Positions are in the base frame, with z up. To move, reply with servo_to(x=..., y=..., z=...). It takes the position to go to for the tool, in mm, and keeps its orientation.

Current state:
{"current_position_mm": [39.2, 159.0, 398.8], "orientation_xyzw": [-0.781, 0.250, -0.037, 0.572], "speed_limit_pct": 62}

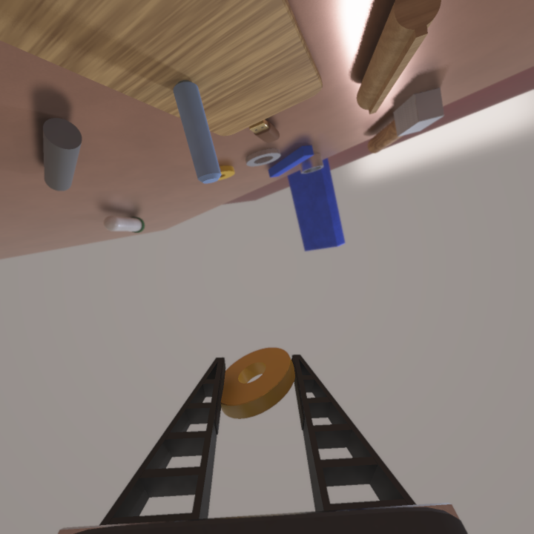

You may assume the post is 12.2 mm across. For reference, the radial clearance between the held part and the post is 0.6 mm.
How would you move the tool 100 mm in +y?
servo_to(x=39.2, y=259.0, z=398.8)
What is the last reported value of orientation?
[-0.781, 0.250, -0.037, 0.572]
